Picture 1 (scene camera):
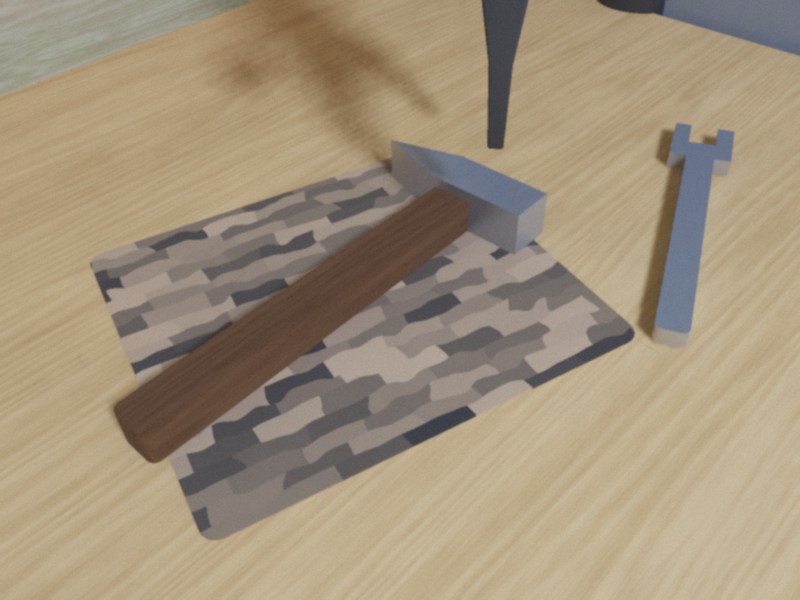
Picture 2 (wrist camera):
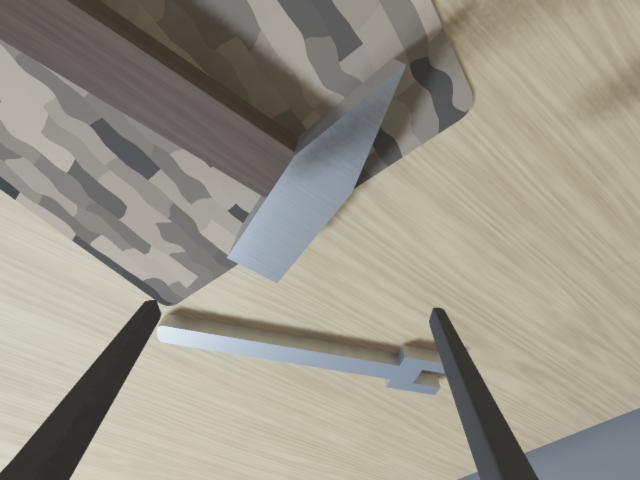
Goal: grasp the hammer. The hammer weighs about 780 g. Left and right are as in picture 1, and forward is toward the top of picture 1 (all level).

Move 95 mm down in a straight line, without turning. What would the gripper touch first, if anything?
The table
